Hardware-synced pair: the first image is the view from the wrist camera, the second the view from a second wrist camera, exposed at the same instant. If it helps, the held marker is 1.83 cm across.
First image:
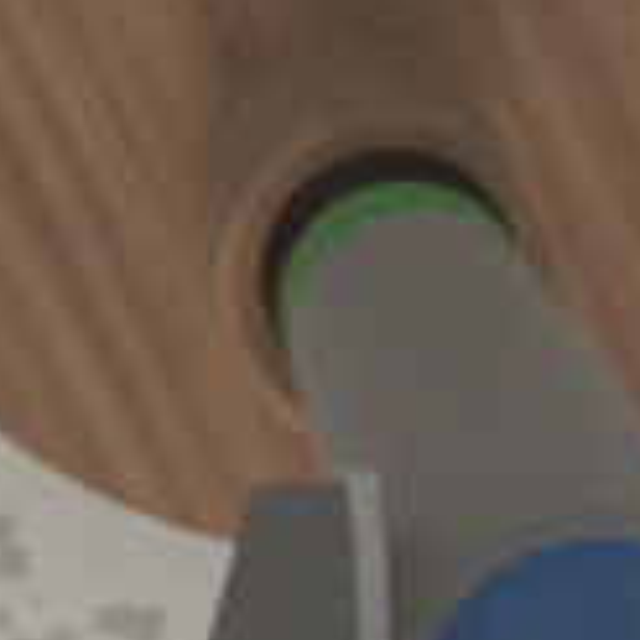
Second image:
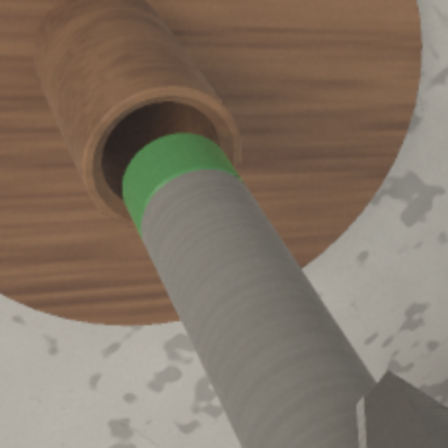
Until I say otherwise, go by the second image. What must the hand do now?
It's lined up and straight, so push it straight in.
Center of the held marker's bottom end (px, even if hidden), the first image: (400, 299)
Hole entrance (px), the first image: (393, 283)
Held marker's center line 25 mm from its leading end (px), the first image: (438, 378)
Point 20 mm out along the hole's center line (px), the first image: (419, 341)
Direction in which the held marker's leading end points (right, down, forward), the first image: [0.03, -0.20, 0.98]
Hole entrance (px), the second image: (165, 162)
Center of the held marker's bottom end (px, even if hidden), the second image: (175, 179)
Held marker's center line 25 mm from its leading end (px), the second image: (222, 262)
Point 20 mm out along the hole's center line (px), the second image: (200, 222)
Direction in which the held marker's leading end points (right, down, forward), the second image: [-0.40, -0.54, 0.74]
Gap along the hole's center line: 6 mm
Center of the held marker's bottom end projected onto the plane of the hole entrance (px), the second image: (165, 162)
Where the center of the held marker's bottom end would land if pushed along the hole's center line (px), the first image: (393, 283)
